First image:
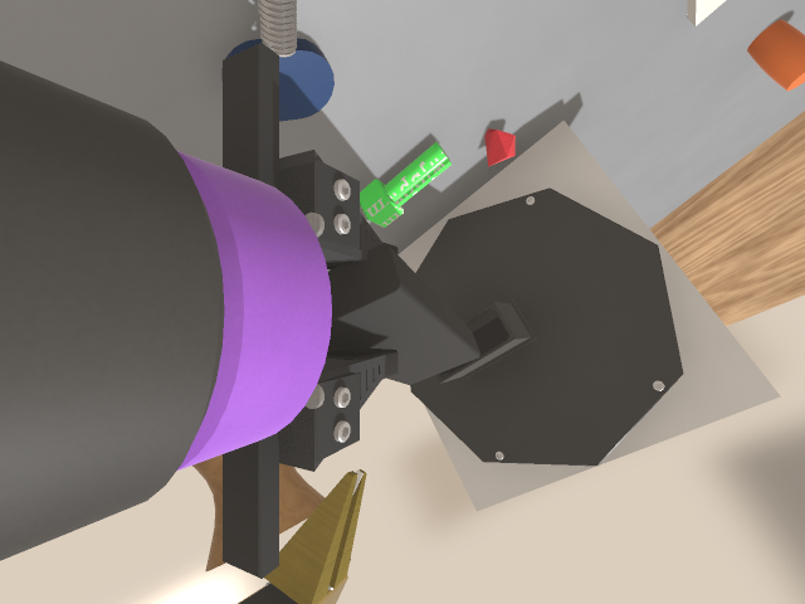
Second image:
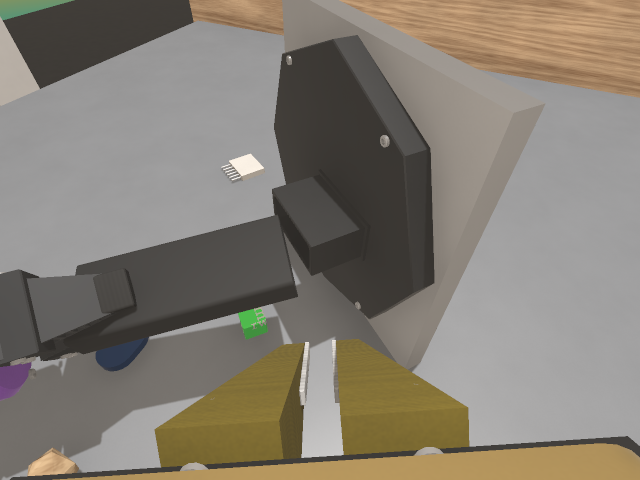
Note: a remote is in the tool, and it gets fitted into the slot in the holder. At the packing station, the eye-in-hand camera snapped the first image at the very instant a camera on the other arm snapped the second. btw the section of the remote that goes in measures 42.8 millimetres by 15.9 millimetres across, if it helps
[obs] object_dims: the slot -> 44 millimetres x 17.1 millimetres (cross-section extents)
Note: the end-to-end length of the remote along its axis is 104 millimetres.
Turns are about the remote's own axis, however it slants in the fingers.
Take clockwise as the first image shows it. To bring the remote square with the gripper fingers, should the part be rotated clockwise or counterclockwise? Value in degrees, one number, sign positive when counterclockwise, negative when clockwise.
-25
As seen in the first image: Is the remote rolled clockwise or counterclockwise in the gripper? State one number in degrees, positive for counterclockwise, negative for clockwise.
25
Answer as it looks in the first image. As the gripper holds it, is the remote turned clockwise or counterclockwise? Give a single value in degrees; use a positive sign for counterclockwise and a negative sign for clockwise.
25
